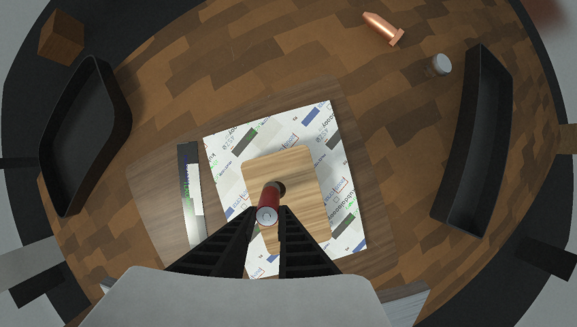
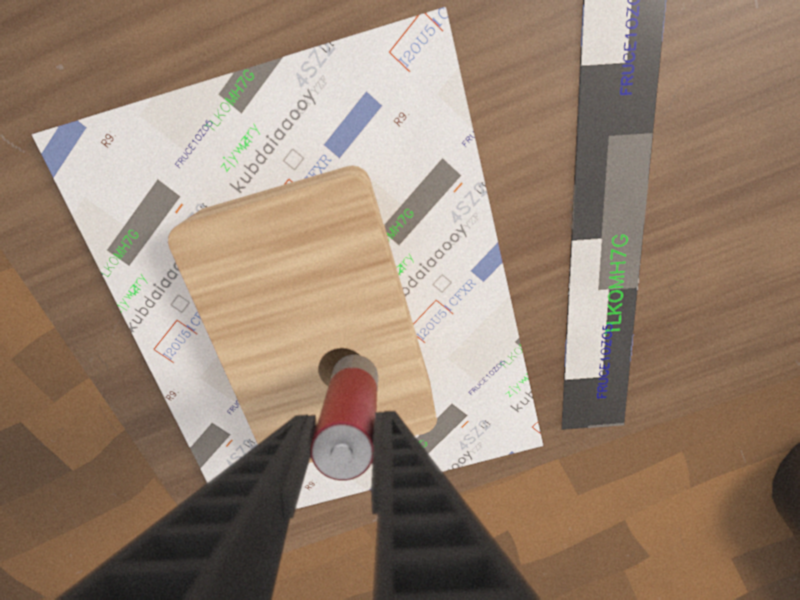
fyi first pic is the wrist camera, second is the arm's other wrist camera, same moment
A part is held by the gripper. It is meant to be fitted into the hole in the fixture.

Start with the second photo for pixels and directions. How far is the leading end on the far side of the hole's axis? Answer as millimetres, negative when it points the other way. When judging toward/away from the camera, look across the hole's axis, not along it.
0.5

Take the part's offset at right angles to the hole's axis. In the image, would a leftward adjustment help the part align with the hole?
Yes

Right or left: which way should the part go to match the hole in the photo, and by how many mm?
Left, 4.3 mm

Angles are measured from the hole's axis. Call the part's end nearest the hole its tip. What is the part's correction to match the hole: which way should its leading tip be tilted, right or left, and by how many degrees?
Left, 2 degrees

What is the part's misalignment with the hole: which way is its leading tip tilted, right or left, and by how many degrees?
Right, 2 degrees

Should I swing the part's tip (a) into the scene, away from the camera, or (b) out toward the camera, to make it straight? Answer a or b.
b

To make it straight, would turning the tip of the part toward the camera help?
Yes
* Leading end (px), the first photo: (271, 189)
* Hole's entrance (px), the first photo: (276, 190)
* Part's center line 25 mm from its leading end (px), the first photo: (269, 201)
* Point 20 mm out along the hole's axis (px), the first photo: (275, 194)
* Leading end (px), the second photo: (355, 376)
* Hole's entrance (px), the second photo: (342, 369)
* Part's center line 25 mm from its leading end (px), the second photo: (349, 408)
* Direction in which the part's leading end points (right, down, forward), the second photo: [-0.02, -0.20, 0.98]
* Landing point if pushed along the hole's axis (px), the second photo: (355, 372)
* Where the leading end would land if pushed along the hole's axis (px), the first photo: (271, 189)
